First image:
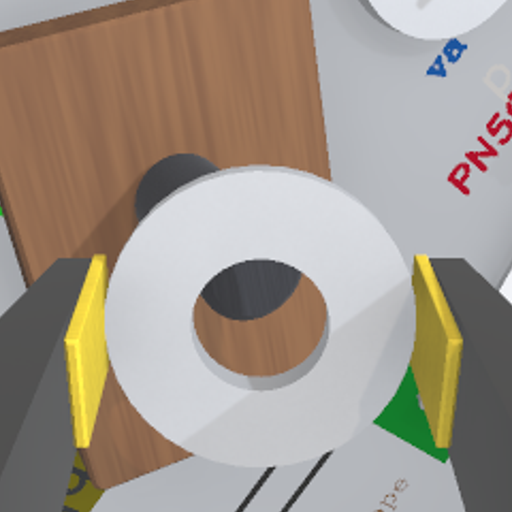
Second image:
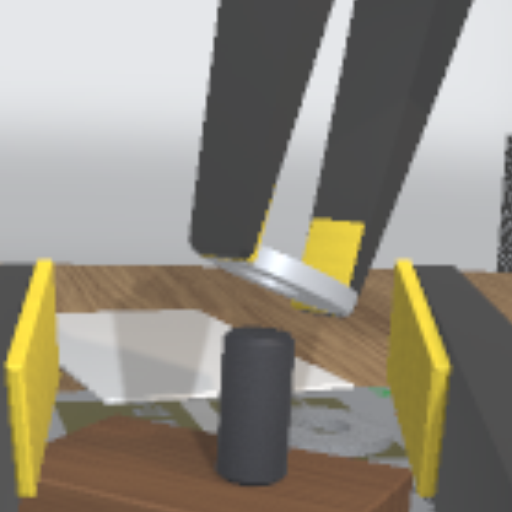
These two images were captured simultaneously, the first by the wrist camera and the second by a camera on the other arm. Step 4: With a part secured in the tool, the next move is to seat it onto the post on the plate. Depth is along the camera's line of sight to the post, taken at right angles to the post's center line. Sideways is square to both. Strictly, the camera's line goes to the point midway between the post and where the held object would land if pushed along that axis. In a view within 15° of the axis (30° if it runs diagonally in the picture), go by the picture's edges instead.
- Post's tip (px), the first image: (256, 272)
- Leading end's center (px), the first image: (259, 314)
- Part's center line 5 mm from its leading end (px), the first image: (260, 325)
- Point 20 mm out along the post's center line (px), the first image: (311, 325)
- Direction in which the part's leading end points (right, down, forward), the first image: [0.00, -0.29, 0.96]
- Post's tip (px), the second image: (259, 332)
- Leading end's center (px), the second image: (269, 282)
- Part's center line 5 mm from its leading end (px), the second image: (277, 264)
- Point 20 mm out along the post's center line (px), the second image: (263, 254)
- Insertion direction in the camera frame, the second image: [-0.05, 0.98, 0.19]
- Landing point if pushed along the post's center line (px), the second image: (267, 329)
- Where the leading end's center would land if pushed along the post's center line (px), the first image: (229, 282)
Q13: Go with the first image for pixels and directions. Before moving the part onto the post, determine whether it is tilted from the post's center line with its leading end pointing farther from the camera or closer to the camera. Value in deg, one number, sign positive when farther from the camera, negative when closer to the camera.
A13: 22
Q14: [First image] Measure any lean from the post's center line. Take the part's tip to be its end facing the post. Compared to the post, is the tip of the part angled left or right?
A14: Right.
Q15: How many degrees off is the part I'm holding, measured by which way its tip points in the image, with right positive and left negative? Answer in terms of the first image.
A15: 11°
